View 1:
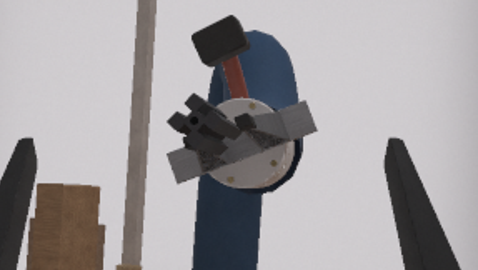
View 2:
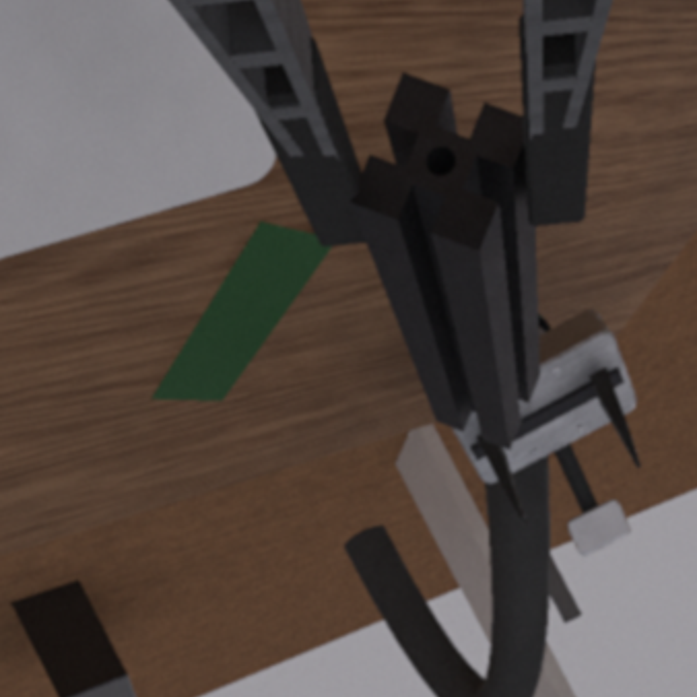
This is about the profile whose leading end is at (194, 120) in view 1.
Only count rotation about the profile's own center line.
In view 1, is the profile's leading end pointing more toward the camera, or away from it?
Toward

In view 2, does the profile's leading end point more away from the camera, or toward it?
Away

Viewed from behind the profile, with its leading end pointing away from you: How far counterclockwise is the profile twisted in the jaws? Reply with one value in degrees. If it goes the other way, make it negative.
-26
